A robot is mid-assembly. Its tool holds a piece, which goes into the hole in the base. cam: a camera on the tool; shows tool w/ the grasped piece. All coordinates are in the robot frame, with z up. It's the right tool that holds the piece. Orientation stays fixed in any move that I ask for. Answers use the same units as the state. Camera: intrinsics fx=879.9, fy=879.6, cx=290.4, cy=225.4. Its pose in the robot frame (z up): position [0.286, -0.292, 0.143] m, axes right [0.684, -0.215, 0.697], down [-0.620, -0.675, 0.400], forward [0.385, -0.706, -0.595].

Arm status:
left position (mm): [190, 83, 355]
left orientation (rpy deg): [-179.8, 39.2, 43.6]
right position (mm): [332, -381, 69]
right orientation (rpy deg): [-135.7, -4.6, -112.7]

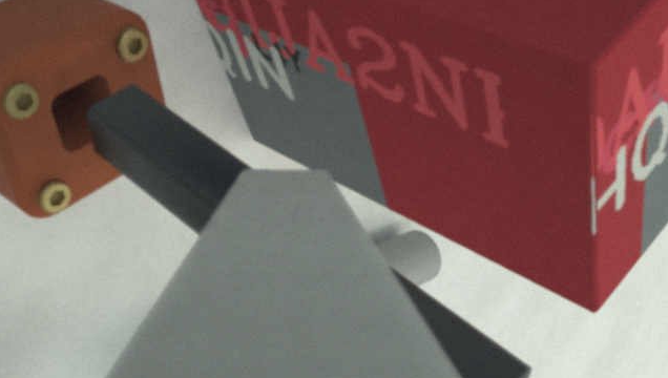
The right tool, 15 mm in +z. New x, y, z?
[332, -381, 84]

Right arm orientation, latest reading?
[-135.7, -4.6, -112.7]
